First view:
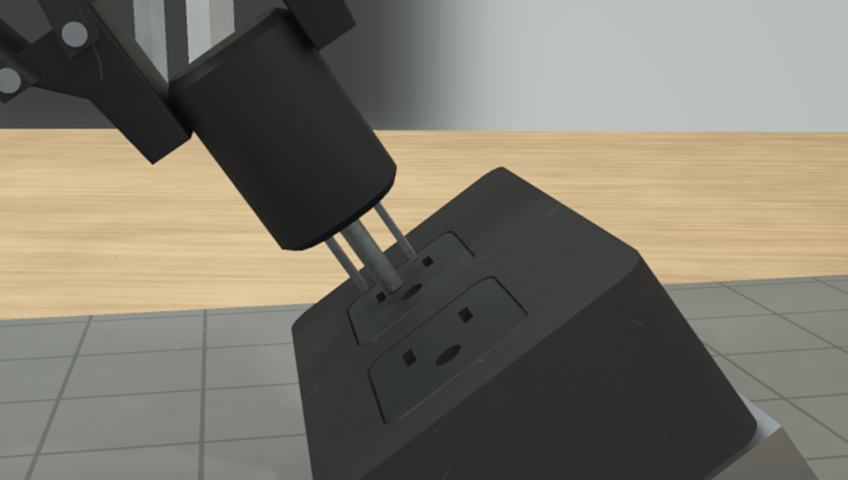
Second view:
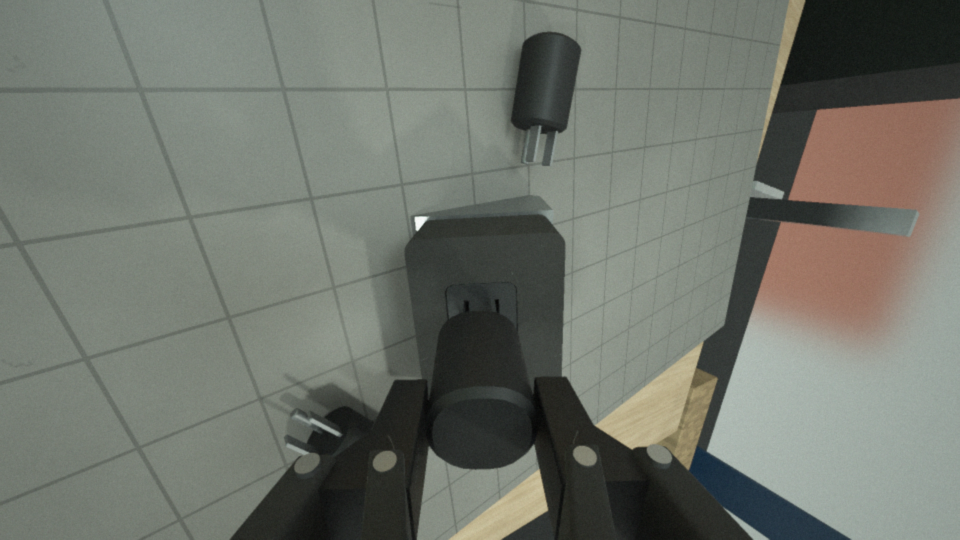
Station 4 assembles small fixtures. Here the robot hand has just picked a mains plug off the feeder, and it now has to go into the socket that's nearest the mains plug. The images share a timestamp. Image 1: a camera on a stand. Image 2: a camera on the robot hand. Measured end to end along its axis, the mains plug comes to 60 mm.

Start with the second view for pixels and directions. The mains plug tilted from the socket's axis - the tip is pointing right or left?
left
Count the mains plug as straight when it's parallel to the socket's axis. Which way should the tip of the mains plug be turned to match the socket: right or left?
Right
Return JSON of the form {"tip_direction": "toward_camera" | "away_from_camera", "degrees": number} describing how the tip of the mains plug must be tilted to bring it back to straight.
{"tip_direction": "away_from_camera", "degrees": 2.2}
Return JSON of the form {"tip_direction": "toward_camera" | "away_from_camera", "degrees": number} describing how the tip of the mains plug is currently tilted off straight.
{"tip_direction": "toward_camera", "degrees": 2.2}
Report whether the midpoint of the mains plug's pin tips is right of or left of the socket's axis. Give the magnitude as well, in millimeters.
2.3 mm left
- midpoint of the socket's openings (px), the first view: (407, 285)
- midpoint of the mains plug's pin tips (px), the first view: (392, 280)
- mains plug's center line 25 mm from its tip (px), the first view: (325, 187)
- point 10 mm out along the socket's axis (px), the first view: (379, 249)
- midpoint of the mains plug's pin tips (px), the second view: (477, 316)
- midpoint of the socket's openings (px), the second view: (482, 318)
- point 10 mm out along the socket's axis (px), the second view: (482, 330)
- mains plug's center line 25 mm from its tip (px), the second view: (478, 352)
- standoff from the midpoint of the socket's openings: 2.3 mm
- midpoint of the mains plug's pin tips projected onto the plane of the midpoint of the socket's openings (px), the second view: (477, 314)
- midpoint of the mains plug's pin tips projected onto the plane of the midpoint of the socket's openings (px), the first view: (398, 288)
